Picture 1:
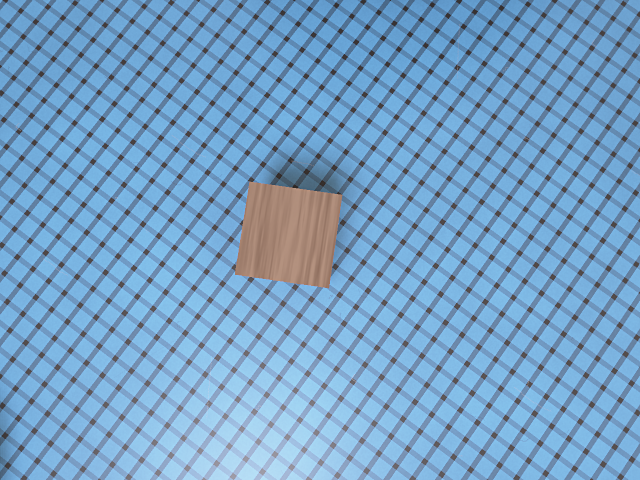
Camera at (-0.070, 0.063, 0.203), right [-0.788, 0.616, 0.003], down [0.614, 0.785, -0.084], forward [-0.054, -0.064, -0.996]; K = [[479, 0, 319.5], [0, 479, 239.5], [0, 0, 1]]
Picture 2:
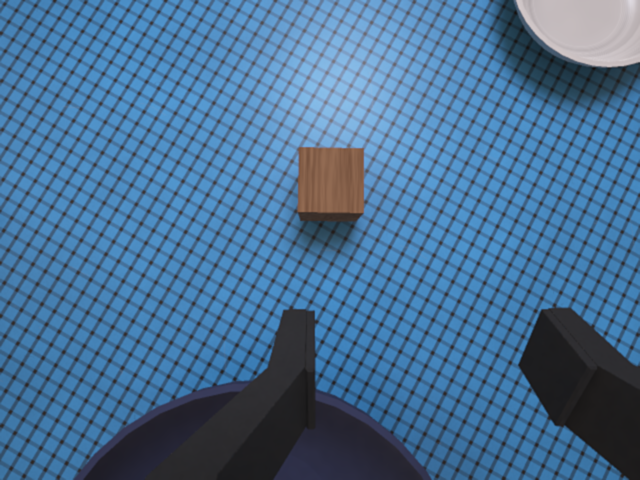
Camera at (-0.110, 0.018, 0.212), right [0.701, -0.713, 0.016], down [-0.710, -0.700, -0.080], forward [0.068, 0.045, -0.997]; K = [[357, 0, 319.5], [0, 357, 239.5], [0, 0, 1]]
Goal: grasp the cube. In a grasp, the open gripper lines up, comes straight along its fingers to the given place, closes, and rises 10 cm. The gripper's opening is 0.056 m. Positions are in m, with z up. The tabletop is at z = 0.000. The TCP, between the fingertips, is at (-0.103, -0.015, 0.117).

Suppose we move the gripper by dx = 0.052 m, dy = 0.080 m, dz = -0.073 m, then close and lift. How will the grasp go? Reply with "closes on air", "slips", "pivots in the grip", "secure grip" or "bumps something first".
closes on air

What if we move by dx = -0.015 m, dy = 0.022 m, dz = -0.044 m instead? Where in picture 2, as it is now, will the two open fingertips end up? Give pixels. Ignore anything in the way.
(246, 304) and (391, 303)

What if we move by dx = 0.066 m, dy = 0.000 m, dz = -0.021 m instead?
(455, 181) and (621, 181)
